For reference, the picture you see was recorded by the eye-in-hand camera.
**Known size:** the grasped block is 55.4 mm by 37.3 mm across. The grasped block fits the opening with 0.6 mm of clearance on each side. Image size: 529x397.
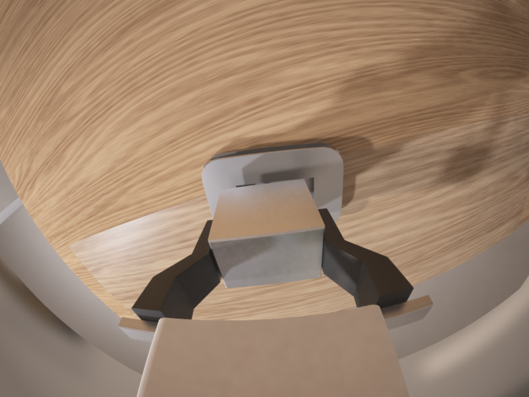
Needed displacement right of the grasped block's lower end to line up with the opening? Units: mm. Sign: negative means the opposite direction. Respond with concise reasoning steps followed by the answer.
Leading end at (265, 207), opening at (277, 204)
Gap along the axis ≈ 11.1 mm
Pushed straight in, it lands at (265, 199)
Its miss has a component of 11.6 px left
Scale that way ≈ 1.34 px/mm
Offset = 11.6 / 1.34 = 8.7 mm
So: 8.7
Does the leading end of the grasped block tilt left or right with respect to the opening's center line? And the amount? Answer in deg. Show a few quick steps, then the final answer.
Leading end at (265, 207)
50 mm back along its center line: (269, 258)
If it were straight, that would be at (265, 258)
The difference has a component of 4.0 px right
At about 1.93 px/mm, that's 4.0 / 1.93 = 2.1 mm
Its back end leans asin(2.1 / 50) = 2° that way, so its leading end points left
So: left, 2°
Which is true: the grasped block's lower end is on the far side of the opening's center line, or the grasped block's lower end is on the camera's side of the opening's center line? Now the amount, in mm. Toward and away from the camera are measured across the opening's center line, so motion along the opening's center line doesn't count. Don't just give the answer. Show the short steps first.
Leading end at (265, 207), opening at (277, 204)
Gap along the axis ≈ 11.1 mm
Pushed straight in, it lands at (265, 199)
Its miss has a component of 5.7 px towards the camera
Scale that way ≈ 1.15 px/mm
Offset = 5.7 / 1.15 = 5.0 mm
So: camera's side, 5.0 mm
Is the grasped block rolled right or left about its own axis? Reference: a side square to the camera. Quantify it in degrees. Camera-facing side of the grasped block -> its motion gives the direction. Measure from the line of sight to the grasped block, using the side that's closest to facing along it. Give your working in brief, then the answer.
Across its leading end, its midline runs from (228, 211) to (303, 202)
Square to the camera, that would run from (227, 210) to (303, 204)
So it's rolled about 3° left
So: left, 3°
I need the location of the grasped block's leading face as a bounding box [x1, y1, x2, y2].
[222, 179, 303, 231]
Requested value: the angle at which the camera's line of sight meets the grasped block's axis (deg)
32°
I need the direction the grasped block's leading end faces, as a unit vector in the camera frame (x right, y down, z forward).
[-0.04, -0.52, 0.85]
